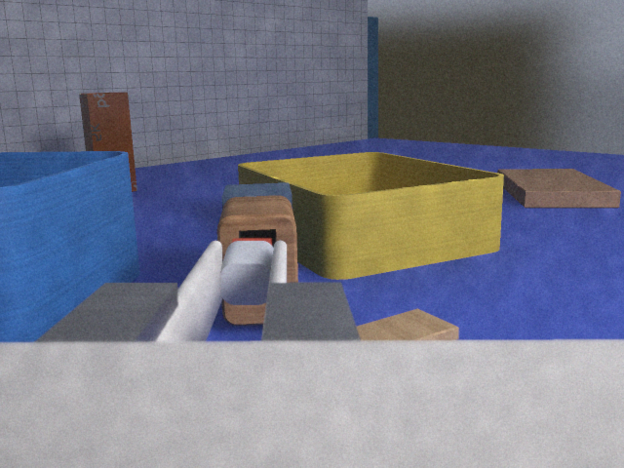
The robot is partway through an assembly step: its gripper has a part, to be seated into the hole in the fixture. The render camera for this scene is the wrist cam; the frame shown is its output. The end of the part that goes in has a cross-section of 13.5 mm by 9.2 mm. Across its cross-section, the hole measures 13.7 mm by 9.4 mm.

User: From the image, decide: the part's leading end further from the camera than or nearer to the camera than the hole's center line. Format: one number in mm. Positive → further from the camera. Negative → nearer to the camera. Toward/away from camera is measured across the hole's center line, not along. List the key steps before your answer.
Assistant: Tip at [252, 250], hole at [257, 242]
Gap along the axis ≈ 11.1 mm
Pushed straight in, it lands at [253, 242]
Its miss has a component of 0.4 px further from the camera
Scale that way ≈ 2.62 px/mm
Offset = 0.4 / 2.62 = 0.2 mm
Final answer: 0.2

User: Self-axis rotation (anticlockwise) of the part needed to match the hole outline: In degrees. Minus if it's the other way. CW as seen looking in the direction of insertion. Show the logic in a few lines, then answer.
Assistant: Across its tip, its midline runs from [233, 250] to [271, 250]
Matched to the hole, that would run from [233, 251] to [271, 250]
So it's rolled about 2° clockwise
Final answer: 2

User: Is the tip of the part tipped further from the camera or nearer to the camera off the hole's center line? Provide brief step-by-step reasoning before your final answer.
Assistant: Tip at [252, 250]
30 mm back along its center line: [246, 281]
If it were straight, that would be at [251, 278]
The difference has a component of 3.7 px further from the camera
At about 3.15 px/mm, that's 3.7 / 3.15 = 1.2 mm
Its tail end leans asin(1.2 / 30) = 2° that way, so its tip points nearer to the camera
Final answer: nearer

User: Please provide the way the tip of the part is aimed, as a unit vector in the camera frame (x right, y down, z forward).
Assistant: [-0.02, -0.28, 0.96]

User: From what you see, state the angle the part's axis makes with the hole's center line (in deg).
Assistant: 3°
